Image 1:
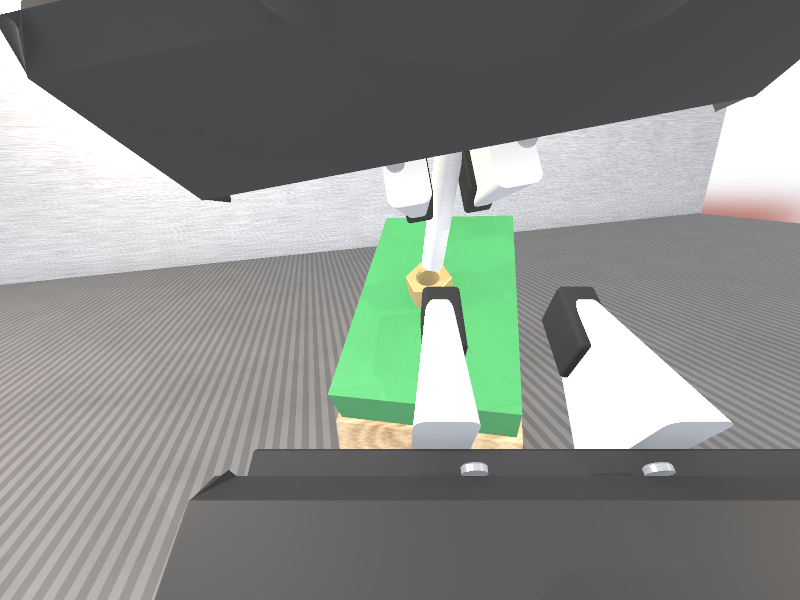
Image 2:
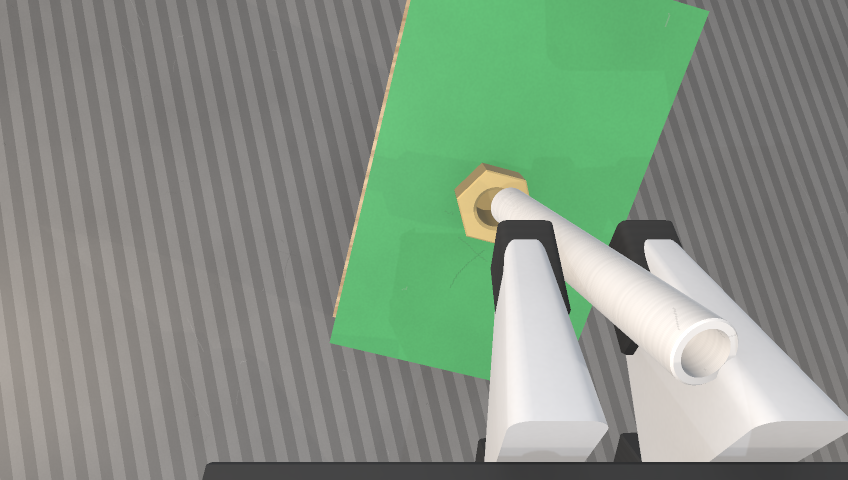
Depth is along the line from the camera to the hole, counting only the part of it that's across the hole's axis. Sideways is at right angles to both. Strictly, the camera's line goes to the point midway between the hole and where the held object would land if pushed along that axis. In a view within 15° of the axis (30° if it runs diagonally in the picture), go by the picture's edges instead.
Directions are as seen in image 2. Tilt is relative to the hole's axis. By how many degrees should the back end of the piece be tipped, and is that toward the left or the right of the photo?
9°, toward the left.

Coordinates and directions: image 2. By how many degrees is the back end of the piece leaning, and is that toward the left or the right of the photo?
9°, toward the right.

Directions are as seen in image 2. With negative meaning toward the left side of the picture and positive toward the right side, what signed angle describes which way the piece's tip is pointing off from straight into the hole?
-9°

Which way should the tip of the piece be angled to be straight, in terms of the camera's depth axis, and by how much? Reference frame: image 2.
Away from the camera, 7°

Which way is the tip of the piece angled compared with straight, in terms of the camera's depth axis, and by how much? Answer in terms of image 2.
Toward the camera, 7°

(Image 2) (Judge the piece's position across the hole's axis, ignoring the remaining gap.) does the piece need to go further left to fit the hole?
yes

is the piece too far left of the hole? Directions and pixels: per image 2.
no
